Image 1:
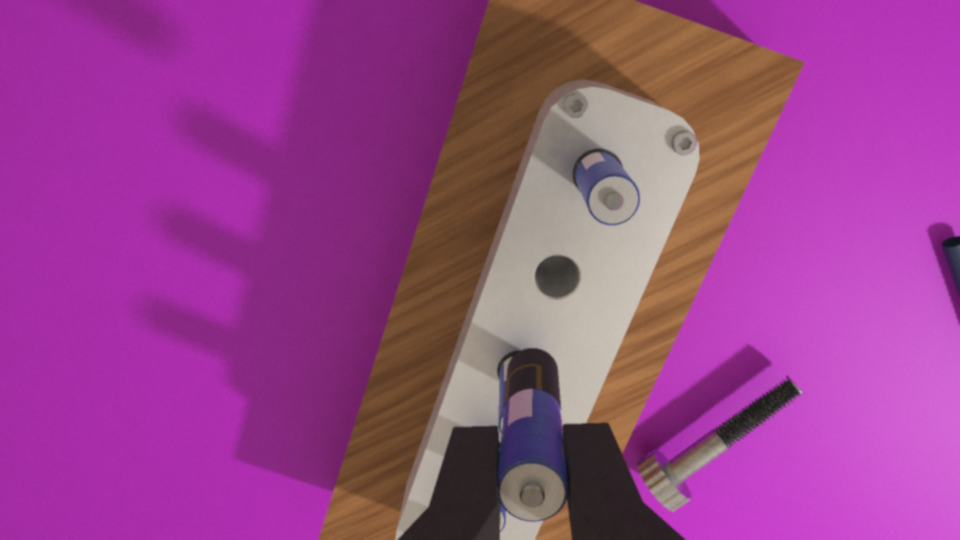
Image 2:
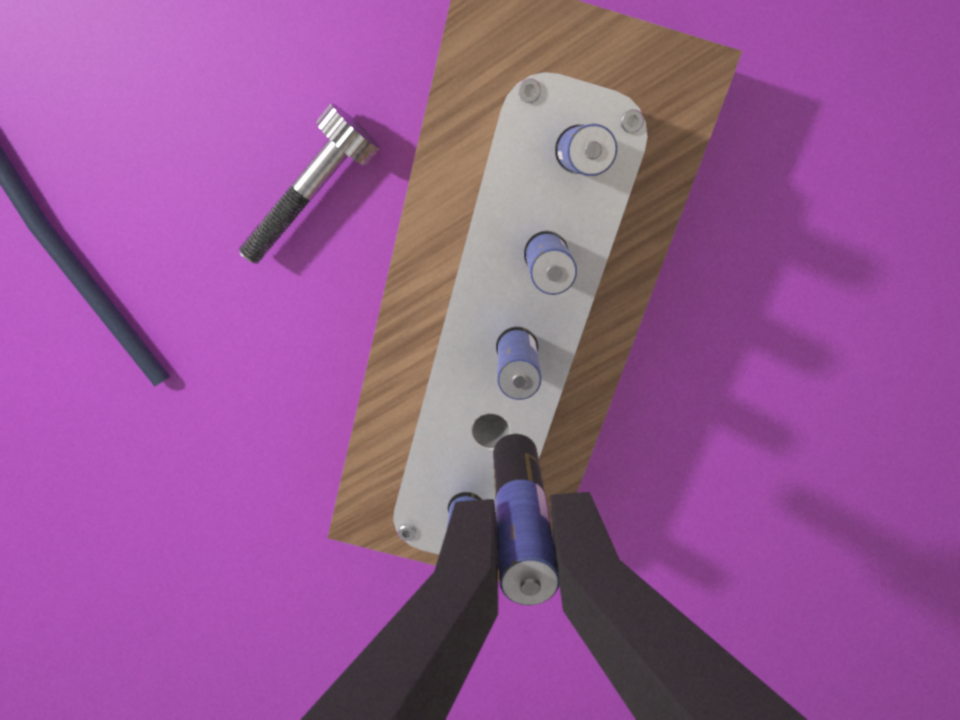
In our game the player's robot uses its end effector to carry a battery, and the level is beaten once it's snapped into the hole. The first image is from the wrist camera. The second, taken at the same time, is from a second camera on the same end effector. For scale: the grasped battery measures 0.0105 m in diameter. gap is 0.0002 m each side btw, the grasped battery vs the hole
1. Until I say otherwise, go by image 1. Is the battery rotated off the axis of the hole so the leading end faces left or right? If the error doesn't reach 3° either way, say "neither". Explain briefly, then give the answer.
Leading end at x=532, y=370
30 mm back along its center line: x=532, y=444
If it were straight, that would be at x=538, y=453
The difference has a component of 5.1 px left
At about 6.03 px/mm, that's 5.1 / 6.03 = 0.8 mm
Its rear end leans asin(0.8 / 30) = 2° that way, so its leading end points right
Answer: neither
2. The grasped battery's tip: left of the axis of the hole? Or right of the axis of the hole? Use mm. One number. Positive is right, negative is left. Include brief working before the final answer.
Leading end at x=532, y=370, hole at x=557, y=277
Gap along the axis ≈ 31.3 mm
Pushed straight in, it lands at x=528, y=312
Its miss has a component of 33.2 px left
Scale that way ≈ 4.11 px/mm
Offset = 33.2 / 4.11 = 8.1 mm
Answer: -8.1
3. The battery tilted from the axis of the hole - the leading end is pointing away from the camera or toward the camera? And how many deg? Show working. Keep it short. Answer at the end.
Leading end at x=532, y=370
30 mm back along its center line: x=532, y=444
If it were straight, that would be at x=538, y=453
The difference has a component of 9.9 px toward the camera
At about 5.23 px/mm, that's 9.9 / 5.23 = 1.9 mm
Its rear end leans asin(1.9 / 30) = 4° that way, so its leading end points away from the camera
Answer: Away, 4°
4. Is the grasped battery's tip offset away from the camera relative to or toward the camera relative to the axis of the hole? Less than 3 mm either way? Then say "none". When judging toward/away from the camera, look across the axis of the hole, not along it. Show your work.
Image 1: leading end at x=532, y=370, hole at x=557, y=277
Image 2: leading end at x=515, y=452, hole at x=490, y=431
Let g be the gap along the axis, d the offset away from image 1's camera, and s the offset to the right in image 1
s ≈ -8.1 mm
In image 1 it looks 17.9 mm out along the axis: 0.34 g + 0.94 d + 0.06 s = 17.9
In image 2 it looks 4.6 mm out along the axis: 0.43 g - 0.88 d + 0.21 s = 4.6
Solving: g = 31.4 mm, d = 8.2 mm
Answer: Away
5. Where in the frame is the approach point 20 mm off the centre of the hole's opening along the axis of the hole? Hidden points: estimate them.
x=563, y=308
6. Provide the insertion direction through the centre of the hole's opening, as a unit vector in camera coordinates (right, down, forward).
[0.03, -0.32, 0.95]
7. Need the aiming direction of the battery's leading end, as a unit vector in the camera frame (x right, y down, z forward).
[0.07, -0.27, 0.96]
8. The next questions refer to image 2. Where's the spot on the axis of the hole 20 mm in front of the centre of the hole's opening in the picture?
x=489, y=464
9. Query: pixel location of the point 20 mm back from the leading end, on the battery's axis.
x=520, y=501
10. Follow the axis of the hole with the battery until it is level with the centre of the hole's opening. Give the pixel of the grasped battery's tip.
x=512, y=401
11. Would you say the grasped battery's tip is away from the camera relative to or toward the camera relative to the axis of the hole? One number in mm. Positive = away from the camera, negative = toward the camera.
-9.6
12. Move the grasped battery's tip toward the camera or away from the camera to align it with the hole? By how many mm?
Away, 9.6 mm
